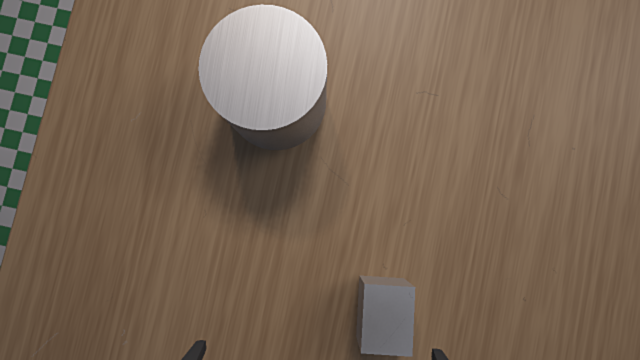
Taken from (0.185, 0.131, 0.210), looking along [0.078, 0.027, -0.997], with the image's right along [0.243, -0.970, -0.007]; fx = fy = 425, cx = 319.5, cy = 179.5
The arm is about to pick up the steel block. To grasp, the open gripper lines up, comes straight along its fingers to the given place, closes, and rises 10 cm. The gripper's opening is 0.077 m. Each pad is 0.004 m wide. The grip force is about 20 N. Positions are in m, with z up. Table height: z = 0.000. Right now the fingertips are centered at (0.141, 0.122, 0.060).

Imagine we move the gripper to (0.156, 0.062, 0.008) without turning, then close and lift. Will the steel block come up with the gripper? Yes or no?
No

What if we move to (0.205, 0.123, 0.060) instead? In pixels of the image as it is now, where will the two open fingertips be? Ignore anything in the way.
(251, 162) and (469, 169)

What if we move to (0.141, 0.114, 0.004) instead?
(254, 312) and (416, 318)
